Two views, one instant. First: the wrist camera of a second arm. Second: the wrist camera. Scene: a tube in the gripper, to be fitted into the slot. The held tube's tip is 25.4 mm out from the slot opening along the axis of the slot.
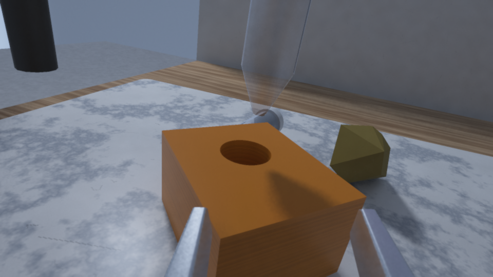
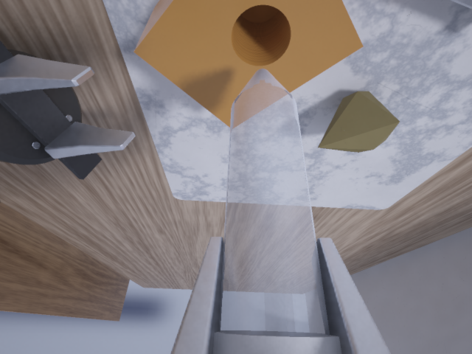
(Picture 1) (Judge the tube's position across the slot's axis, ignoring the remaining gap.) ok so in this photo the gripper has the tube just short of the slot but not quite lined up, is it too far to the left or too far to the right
too far to the right
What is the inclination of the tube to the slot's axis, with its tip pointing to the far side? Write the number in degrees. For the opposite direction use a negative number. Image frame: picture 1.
0
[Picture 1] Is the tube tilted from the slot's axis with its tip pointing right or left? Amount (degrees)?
2° left
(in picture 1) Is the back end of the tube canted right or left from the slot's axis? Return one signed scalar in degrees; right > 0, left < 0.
2
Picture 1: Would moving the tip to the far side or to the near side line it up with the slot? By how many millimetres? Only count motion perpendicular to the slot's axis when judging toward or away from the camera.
0.4 mm to the far side
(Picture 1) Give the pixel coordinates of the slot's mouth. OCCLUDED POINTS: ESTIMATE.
(245, 151)
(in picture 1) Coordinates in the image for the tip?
(259, 113)
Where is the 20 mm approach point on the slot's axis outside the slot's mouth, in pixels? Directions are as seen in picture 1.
(250, 121)
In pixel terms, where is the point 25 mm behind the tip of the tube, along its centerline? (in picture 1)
(267, 69)
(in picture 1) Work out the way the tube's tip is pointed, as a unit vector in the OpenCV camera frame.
[-0.16, 0.89, 0.43]
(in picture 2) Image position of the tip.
(262, 75)
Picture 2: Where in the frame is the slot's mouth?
(260, 38)
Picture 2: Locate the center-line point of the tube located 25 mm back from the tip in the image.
(263, 112)
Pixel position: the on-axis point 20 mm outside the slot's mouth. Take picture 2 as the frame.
(261, 60)
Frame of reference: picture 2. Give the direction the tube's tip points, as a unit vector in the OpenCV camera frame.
[0.02, -0.86, 0.52]
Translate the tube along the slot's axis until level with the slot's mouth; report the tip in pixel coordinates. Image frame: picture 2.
(260, 46)
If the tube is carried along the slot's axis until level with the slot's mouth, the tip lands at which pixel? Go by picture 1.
(252, 153)
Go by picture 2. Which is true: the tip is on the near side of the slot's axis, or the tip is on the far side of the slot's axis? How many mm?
4.2 mm to the far side
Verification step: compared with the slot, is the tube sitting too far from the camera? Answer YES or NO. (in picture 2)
YES
